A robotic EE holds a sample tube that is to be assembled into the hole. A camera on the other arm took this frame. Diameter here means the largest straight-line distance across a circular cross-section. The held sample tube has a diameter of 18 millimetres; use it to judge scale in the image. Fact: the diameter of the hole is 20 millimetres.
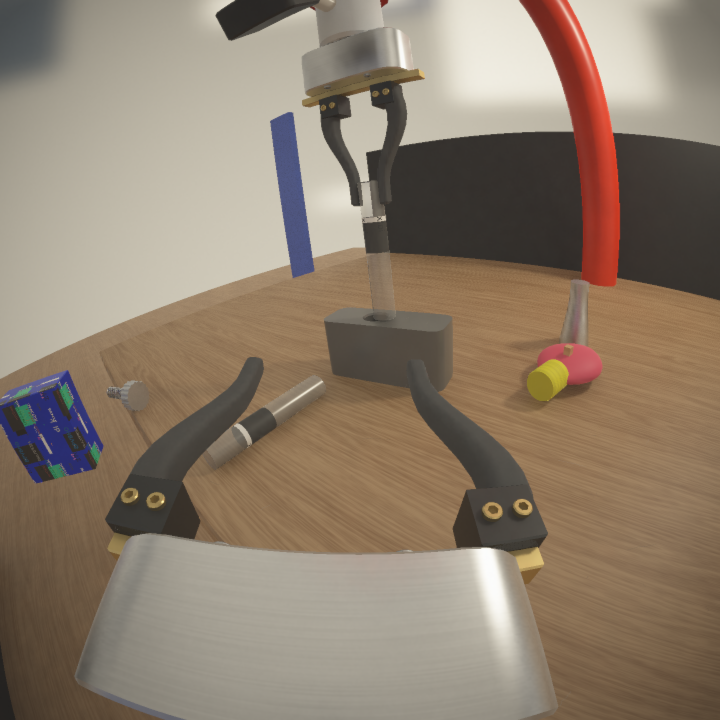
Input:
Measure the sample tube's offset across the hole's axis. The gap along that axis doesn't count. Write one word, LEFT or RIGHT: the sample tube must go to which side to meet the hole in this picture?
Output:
LEFT
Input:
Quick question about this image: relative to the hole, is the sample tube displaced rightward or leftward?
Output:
It's displaced rightward.
